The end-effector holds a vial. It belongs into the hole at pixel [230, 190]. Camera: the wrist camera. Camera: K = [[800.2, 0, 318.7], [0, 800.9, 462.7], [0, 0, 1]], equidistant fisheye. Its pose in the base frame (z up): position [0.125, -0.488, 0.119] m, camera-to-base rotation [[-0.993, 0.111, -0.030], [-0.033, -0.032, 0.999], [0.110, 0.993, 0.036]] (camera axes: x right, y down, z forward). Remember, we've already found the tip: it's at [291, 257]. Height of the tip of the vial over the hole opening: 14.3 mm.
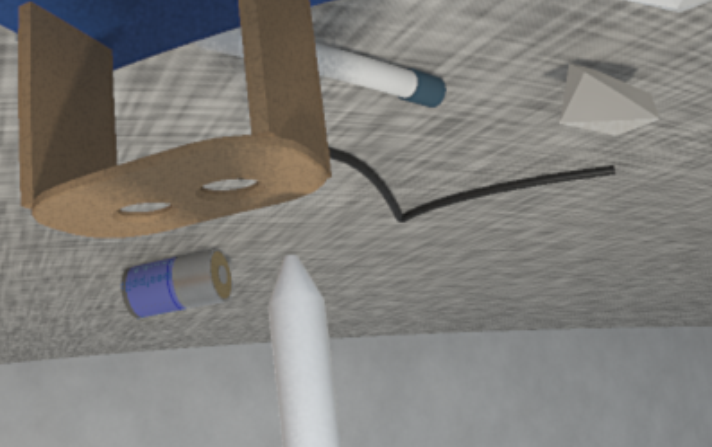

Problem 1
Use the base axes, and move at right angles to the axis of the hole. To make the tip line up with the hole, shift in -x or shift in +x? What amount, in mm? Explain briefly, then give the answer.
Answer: Move right ≈ -9.3 mm, along [-1.00, 0.01, 0.00]
Move away from the camera ≈ 3.4 mm, along [0.01, 1.00, 0.00]
x: -9.3 × -1.0 + 3.4 × 0.01 = 9.3 mm
=> +x, 9.3 mm

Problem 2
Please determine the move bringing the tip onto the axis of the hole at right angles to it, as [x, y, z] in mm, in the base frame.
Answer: [9.4, 3.3, 0.0]

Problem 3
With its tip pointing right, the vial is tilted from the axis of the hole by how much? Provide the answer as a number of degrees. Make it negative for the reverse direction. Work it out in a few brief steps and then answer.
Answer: Tip at [291, 257]
20 mm back along its center line: [303, 369]
If it were straight, that would be at [303, 372]
The difference has a component of 0.6 px left
At about 6.0 px/mm, that's 0.6 / 6.0 = 0.1 mm
Its back end leans asin(0.1 / 20) = 0° that way
=> 0

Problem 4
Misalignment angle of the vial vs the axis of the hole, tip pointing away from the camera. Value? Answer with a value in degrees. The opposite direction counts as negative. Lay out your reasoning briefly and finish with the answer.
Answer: If it were straight, the vial would be seen about 77° from end-on
It's seen about 68° from end-on
Its back end leans 77 - 68 = 9° toward the camera, so its tip points away from the camera
=> 9

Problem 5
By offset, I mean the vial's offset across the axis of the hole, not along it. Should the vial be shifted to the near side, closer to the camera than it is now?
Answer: No

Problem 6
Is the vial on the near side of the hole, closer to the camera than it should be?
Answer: Yes

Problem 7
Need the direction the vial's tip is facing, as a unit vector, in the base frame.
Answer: [0.00, 0.16, -0.99]

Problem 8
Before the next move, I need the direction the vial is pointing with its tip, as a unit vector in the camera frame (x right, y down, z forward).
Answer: [-0.11, -0.99, 0.12]

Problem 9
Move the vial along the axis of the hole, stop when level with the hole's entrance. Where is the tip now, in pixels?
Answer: [282, 179]
